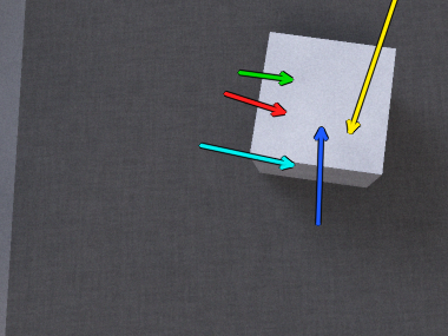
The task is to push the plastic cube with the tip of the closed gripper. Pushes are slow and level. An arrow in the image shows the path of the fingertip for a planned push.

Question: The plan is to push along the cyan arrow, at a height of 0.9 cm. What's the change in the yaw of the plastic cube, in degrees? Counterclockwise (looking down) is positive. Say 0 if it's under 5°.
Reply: 23

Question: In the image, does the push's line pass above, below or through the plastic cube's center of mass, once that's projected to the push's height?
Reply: Below it

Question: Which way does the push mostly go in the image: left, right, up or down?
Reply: right
